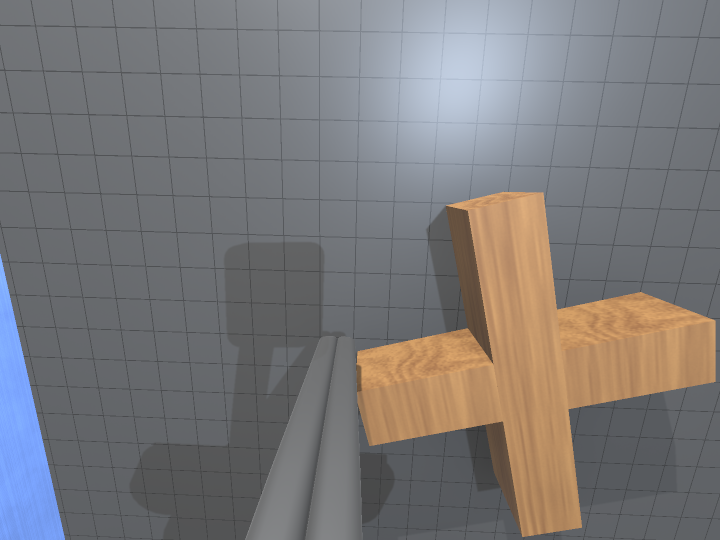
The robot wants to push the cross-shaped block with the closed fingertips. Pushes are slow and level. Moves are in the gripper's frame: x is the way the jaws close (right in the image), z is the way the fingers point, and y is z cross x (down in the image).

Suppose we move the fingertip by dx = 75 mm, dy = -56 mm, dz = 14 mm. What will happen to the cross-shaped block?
It slides, and turns clockwise by about 30° (seen from above).

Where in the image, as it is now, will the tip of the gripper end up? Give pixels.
(553, 204)

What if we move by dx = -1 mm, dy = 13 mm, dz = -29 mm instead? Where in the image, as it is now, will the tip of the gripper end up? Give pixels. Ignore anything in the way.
(327, 428)
